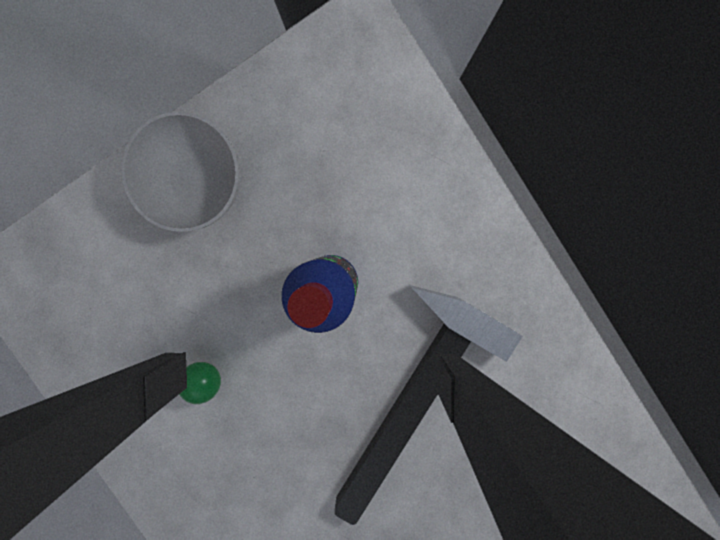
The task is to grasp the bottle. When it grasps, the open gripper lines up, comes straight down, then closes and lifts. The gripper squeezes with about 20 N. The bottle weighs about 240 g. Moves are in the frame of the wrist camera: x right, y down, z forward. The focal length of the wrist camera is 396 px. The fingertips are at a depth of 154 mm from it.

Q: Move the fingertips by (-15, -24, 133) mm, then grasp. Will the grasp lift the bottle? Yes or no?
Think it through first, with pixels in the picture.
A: Open fingertips: (246, 290) and (379, 290)
Their height above the table: 136 mm
Way in: clear.
The fingers overlap it by 25 mm from their tips.
Width at the pads: 27 mm
Once gripped, the pads press on it head-on.
Weight: about 240 g
Center of mass: (324, 289), 8 mm horizontally from the middle of where it's gripped
The pads can hold that.
Answer: Yes

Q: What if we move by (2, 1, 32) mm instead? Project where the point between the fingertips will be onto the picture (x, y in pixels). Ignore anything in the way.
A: (322, 356)

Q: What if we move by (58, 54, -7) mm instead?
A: (463, 521)

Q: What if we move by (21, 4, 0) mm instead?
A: (363, 380)

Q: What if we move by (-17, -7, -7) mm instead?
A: (262, 355)
